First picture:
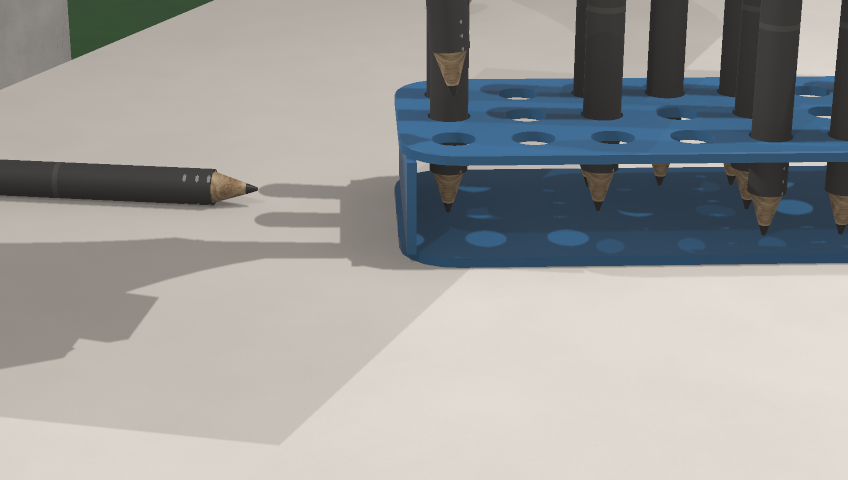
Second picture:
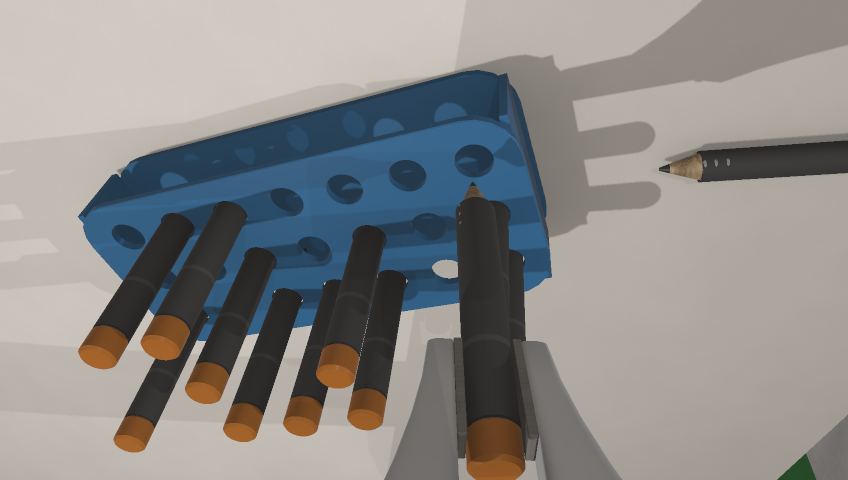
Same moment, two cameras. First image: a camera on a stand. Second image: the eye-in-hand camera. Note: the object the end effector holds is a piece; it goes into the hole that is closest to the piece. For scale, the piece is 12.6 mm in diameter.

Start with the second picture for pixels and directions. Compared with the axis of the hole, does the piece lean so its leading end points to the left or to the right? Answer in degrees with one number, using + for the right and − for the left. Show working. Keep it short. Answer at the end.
Leading end at [472, 183]
50 mm back along its center line: [481, 293]
If it were straight, that would be at [465, 291]
The difference has a component of 16.0 px to the right
At about 3.65 px/mm, that's 16.0 / 3.65 = 4.4 mm
Its tail end leans asin(4.4 / 50) = 5° that way, so its leading end points to the left
So: -5

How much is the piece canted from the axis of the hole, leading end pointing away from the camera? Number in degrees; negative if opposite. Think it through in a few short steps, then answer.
Leading end at [472, 183]
50 mm back along its center line: [481, 293]
If it were straight, that would be at [465, 291]
The difference has a component of 1.2 px further from the camera
At about 2.51 px/mm, that's 1.2 / 2.51 = 0.5 mm
Its tail end leans asin(0.5 / 50) = 1° that way, so its leading end points nearer to the camera
So: -1
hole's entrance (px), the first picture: [453, 138]
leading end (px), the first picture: [453, 96]
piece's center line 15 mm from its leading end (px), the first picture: [449, 49]
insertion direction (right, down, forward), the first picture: [0.00, 0.93, 0.36]
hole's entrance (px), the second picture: [474, 161]
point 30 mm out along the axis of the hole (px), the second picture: [470, 215]
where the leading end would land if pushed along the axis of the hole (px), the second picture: [474, 159]
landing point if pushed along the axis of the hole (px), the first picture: [453, 139]
